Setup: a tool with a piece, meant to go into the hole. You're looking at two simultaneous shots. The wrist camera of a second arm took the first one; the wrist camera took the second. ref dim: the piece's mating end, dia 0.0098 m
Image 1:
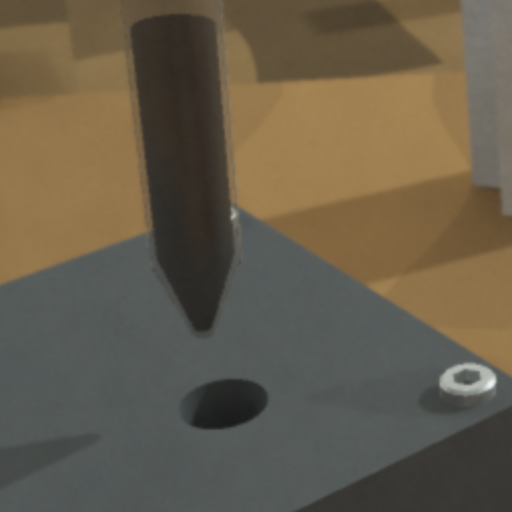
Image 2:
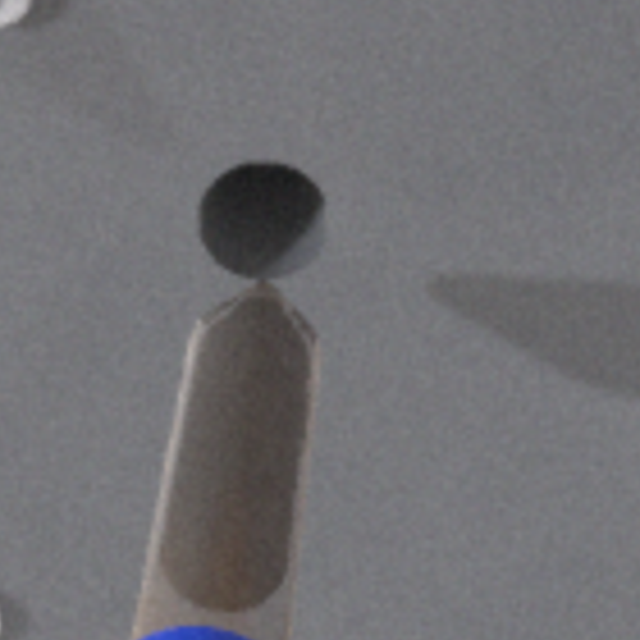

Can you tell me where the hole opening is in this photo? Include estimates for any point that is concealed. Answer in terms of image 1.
(223, 403)

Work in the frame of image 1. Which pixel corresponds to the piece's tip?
(203, 333)

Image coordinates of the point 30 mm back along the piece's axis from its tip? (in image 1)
(177, 68)

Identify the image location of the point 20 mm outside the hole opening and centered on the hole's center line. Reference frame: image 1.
(194, 245)

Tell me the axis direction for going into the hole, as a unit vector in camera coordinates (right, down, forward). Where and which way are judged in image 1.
[0.09, 0.84, 0.53]

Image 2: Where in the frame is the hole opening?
(263, 222)

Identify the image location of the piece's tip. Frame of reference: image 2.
(263, 296)

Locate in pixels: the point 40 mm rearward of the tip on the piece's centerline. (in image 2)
(215, 613)

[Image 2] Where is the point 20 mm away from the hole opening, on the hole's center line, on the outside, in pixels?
(262, 361)

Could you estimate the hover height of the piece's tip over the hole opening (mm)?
8.8 mm

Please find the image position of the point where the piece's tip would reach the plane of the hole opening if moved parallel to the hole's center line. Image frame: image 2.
(264, 237)

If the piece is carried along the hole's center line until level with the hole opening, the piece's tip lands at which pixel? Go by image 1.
(216, 399)

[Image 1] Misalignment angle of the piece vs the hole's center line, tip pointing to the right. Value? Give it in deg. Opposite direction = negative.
-4

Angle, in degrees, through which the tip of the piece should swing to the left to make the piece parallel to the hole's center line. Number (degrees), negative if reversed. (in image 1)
-4

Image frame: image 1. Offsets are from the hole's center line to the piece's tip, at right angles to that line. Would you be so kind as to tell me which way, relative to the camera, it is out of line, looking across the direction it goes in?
Away from the camera

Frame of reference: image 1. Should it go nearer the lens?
Yes

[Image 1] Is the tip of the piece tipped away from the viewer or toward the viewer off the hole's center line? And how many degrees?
toward, 1°

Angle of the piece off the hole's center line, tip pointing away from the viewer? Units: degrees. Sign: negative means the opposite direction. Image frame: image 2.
1

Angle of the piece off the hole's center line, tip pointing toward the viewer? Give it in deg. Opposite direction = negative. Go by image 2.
-1
